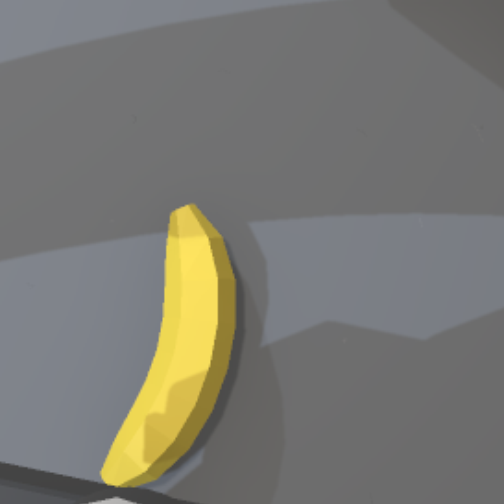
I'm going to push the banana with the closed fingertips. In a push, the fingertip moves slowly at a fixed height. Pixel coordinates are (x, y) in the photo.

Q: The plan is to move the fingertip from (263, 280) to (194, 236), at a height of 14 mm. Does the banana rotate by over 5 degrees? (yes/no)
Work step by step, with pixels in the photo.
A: In the photo, it goes mostly left.
The center of mass is at (181, 356).
The push's line passes above the center of mass.
Pushing left, above the center of mass, turns it counterclockwise.
Answer: yes
